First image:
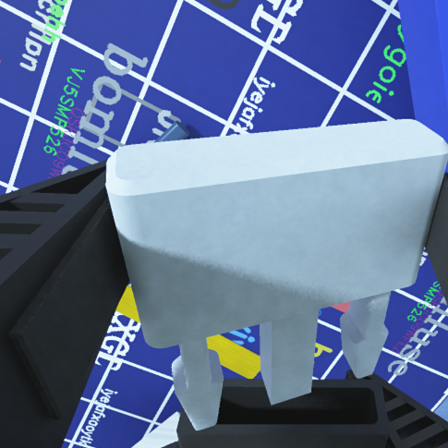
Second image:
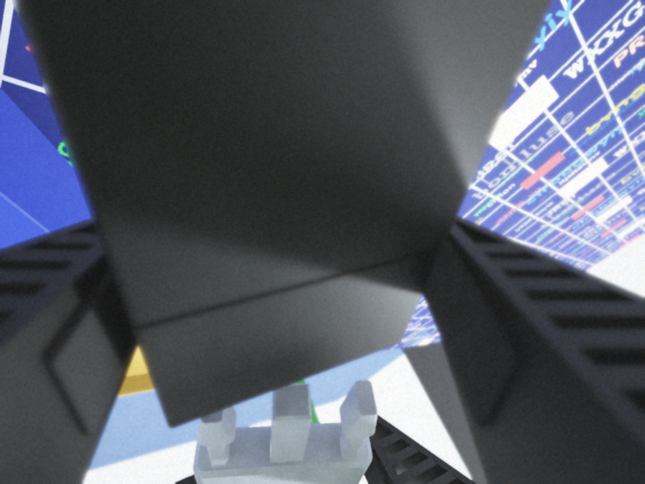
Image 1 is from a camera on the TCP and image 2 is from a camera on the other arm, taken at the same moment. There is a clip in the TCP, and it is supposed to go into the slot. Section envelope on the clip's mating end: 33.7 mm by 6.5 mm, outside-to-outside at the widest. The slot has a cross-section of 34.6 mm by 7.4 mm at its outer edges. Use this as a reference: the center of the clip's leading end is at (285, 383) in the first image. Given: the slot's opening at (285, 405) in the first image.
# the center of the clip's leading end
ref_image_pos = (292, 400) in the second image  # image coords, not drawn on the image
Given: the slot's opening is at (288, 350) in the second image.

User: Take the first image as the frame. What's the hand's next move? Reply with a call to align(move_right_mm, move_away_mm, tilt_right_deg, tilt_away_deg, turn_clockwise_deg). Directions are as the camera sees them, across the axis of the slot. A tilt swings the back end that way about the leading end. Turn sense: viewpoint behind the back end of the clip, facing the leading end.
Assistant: align(0.2, 3.0, 0, 0, 20)
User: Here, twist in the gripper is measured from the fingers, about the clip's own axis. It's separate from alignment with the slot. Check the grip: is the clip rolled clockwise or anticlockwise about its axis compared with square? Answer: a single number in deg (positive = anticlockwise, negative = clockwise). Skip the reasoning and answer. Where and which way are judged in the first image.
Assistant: 20
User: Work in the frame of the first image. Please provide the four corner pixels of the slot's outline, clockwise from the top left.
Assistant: (196, 386), (373, 387), (379, 424), (188, 424)
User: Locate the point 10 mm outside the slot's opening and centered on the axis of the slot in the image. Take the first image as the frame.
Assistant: (286, 372)
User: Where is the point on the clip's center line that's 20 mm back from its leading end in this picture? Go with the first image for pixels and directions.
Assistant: (288, 298)
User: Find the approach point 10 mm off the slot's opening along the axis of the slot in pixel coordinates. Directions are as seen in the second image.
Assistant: (285, 381)
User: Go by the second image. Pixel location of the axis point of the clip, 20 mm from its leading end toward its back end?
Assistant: (286, 444)
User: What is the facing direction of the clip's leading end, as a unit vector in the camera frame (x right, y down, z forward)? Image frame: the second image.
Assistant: [0.13, -0.76, -0.64]
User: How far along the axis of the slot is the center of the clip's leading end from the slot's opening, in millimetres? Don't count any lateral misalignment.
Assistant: 11.4 mm
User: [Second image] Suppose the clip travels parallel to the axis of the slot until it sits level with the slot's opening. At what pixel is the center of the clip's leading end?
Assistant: (296, 365)
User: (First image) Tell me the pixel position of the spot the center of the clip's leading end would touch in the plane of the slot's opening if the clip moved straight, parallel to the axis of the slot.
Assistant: (283, 420)
